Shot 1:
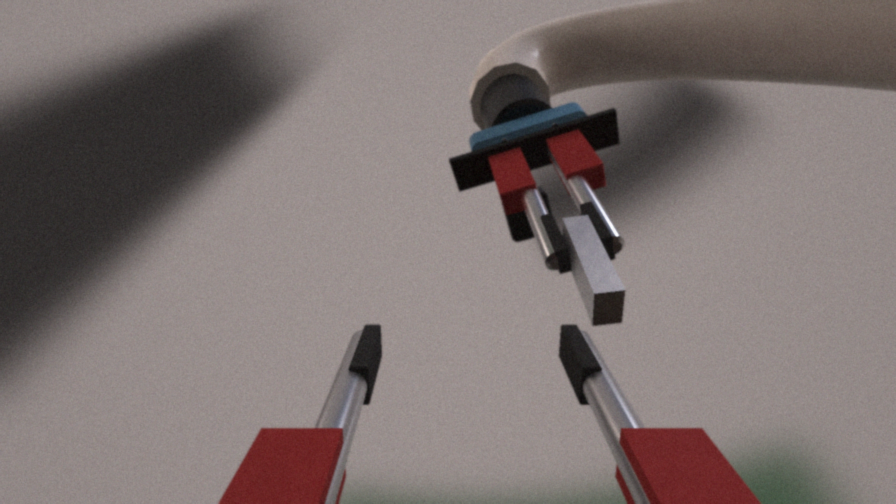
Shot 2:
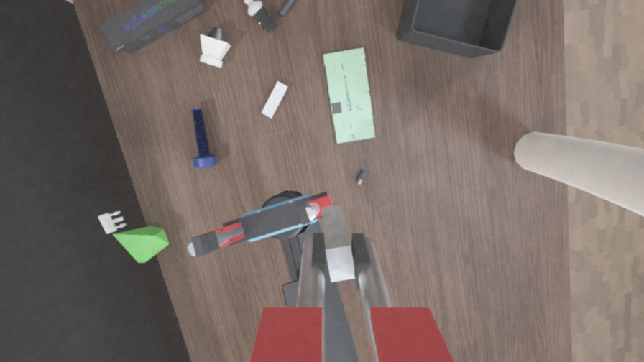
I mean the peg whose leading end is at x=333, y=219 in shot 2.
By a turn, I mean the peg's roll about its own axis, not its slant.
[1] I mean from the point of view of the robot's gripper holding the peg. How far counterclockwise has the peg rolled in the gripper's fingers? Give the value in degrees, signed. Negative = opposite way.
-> 9.5
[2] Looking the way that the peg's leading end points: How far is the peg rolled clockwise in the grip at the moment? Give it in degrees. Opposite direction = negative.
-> -9.5
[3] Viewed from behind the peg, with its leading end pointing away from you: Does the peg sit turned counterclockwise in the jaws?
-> Yes
